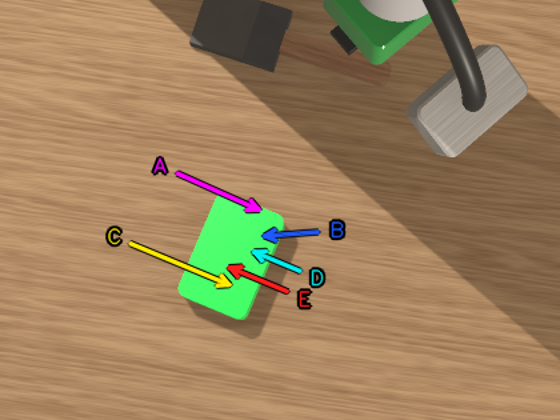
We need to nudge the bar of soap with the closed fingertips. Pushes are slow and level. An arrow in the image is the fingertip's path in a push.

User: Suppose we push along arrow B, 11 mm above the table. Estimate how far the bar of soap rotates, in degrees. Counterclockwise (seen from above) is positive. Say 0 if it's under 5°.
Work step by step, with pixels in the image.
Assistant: The push goes from (317, 231) to (264, 235).
In the image, it goes mostly left.
The center of mass is at (232, 257).
The push's line passes above the center of mass.
Pushing left, above the center of mass, turns it counterclockwise.
Answer: 15
